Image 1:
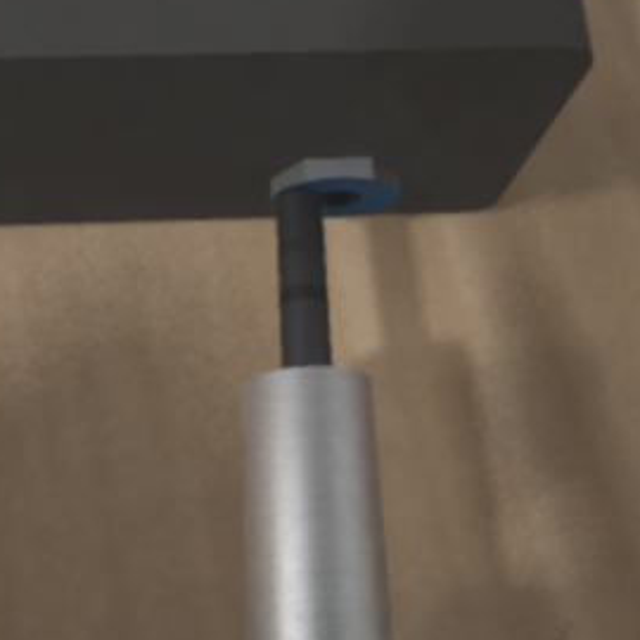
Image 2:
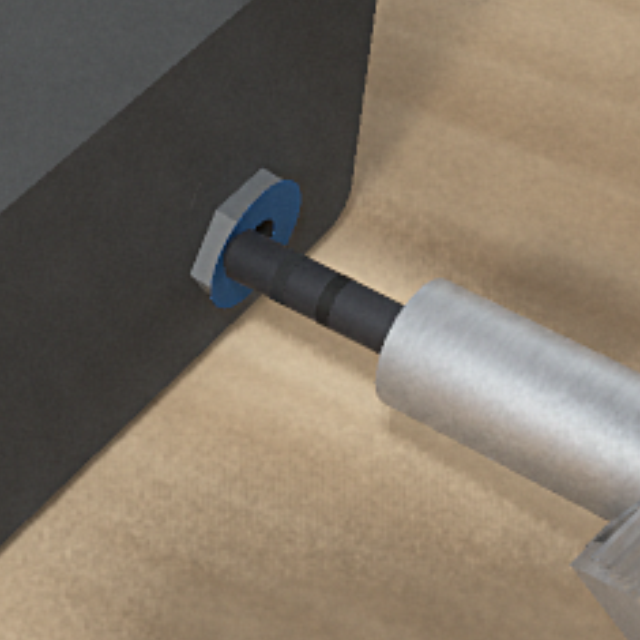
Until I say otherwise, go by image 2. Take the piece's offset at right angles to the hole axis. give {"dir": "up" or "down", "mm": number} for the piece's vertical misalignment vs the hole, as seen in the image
{"dir": "down", "mm": 1.1}
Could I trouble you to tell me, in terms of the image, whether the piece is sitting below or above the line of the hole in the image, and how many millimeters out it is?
Below, 1.1 mm
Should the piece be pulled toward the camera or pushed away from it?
pushed
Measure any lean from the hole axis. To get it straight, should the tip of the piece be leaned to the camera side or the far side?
Lean it 5° to the camera side.
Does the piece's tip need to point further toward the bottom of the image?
No
